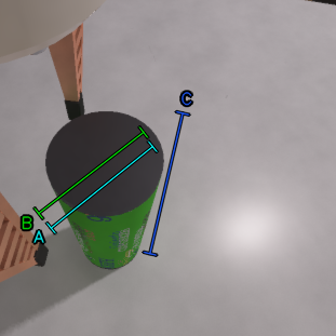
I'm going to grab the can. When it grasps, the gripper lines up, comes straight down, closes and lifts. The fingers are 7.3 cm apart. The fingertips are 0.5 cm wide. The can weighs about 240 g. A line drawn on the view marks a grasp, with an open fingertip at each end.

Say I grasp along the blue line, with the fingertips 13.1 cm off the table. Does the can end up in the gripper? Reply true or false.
false
